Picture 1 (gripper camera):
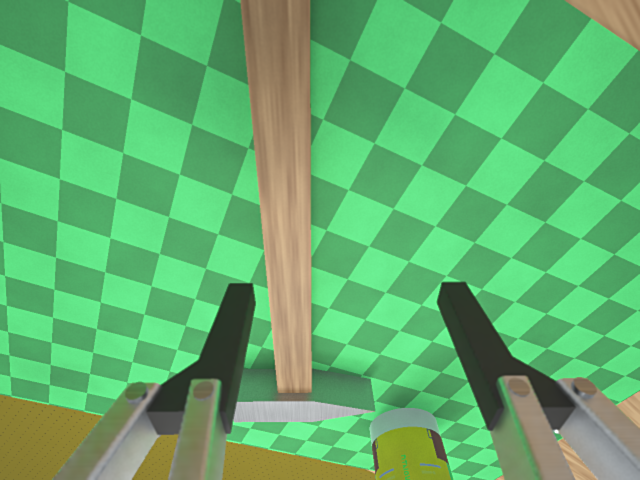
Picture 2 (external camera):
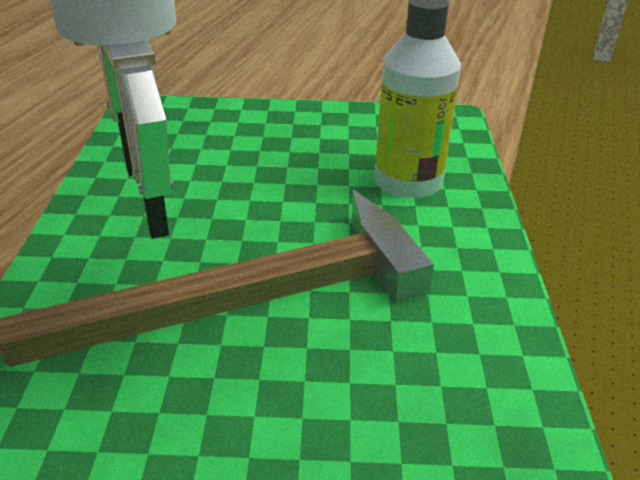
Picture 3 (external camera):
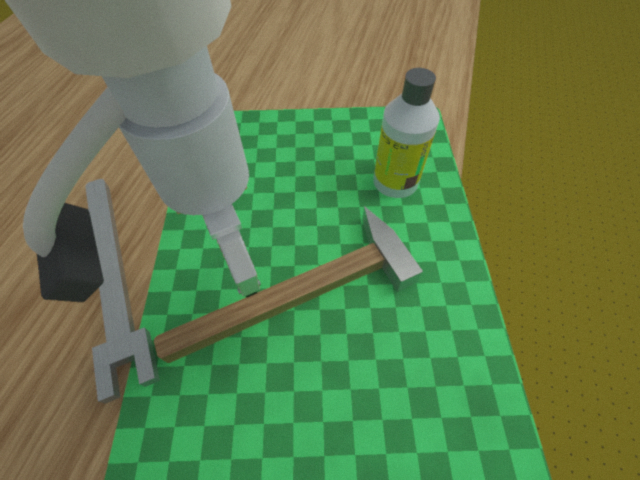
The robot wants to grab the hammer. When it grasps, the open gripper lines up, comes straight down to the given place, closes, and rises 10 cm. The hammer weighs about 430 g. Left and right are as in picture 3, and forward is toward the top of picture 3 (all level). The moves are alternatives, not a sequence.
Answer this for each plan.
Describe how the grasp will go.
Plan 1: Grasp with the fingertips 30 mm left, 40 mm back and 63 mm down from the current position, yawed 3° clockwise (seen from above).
It swings in the fingers, since they grip too far from its center of mass.
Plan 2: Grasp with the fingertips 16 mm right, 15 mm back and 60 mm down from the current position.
It swings in the fingers, since they grip too far from its center of mass.
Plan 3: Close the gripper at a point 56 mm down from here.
A finger hits the hammer on the way in.
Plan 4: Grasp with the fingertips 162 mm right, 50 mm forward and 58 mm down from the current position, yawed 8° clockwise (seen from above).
A finger hits the hammer on the way in.
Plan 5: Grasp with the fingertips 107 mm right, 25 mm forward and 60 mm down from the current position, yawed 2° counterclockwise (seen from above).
It's held firmly, and lifts cleanly.
